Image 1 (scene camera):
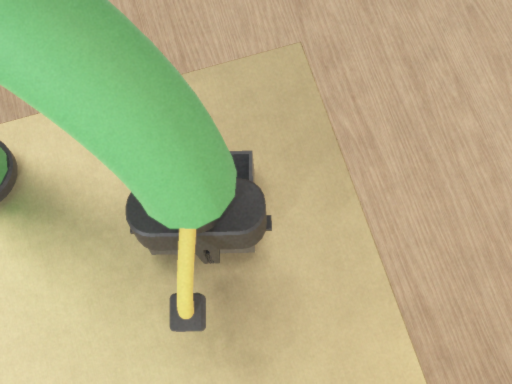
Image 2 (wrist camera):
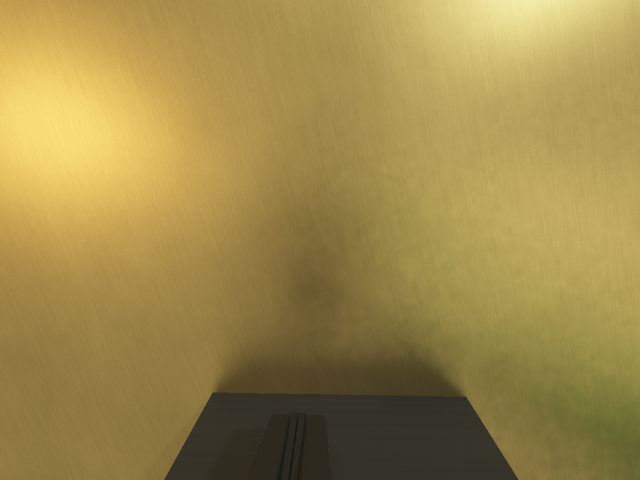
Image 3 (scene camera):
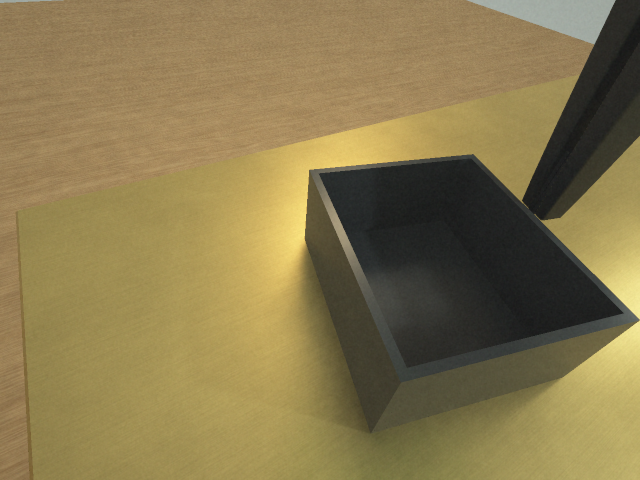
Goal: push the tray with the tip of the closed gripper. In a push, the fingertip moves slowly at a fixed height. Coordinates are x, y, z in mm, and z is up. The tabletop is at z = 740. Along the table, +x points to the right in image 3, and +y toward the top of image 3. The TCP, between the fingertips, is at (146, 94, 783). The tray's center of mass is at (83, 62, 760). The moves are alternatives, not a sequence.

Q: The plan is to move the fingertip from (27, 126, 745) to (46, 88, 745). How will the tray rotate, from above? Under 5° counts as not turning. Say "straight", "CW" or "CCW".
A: CCW

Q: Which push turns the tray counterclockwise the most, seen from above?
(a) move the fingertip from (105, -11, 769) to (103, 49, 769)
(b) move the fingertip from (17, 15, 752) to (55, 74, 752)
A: (a)

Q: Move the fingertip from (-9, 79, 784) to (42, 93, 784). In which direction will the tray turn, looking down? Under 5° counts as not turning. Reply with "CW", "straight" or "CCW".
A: CW

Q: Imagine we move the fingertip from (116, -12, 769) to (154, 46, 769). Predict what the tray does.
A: It slides, and turns counterclockwise by about 25° (seen from above).

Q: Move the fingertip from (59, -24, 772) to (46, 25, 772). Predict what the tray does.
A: It slides, and turns clockwise by about 20° (seen from above).

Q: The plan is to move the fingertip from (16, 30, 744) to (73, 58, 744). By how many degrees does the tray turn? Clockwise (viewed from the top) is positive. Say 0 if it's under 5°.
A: 0

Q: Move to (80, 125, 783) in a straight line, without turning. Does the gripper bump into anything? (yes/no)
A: yes

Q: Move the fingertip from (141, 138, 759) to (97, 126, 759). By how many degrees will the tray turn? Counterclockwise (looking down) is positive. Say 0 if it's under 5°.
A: 15

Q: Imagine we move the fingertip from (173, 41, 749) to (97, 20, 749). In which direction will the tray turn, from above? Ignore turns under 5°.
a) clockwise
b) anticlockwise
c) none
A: a

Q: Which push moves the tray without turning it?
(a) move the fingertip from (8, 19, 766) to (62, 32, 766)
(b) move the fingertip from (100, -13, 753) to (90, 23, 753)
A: (b)

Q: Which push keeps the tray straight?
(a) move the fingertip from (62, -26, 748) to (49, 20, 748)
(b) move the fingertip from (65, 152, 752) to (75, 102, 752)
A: (b)

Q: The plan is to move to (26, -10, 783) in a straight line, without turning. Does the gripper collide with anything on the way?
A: Yes.
